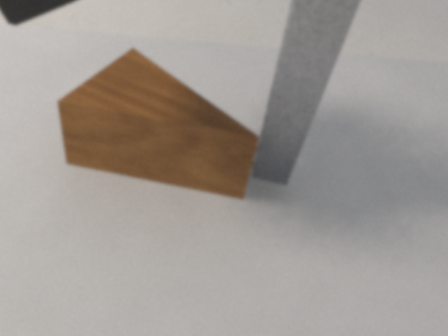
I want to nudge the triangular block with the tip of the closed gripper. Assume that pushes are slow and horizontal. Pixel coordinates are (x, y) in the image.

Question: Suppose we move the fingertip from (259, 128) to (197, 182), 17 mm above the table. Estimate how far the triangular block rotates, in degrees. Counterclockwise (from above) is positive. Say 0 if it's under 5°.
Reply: -34
